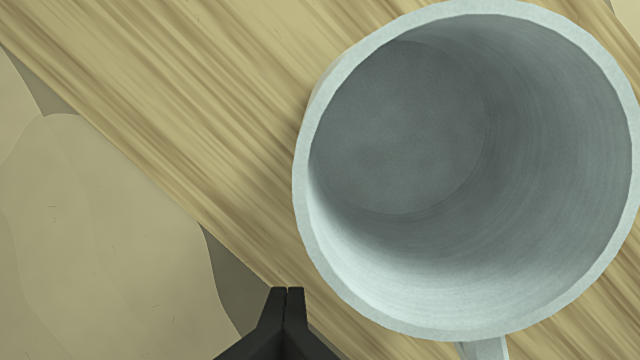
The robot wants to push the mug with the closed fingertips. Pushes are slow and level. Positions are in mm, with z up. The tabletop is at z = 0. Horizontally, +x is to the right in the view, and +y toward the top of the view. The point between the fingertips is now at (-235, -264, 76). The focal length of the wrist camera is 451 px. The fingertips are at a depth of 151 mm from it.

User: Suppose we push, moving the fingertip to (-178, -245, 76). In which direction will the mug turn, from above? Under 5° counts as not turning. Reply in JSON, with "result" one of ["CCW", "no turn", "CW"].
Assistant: {"result": "CCW"}

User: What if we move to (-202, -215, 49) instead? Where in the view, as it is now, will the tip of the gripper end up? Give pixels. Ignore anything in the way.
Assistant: (379, 145)

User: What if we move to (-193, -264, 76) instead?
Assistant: (413, 305)

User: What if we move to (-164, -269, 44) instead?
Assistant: (469, 276)
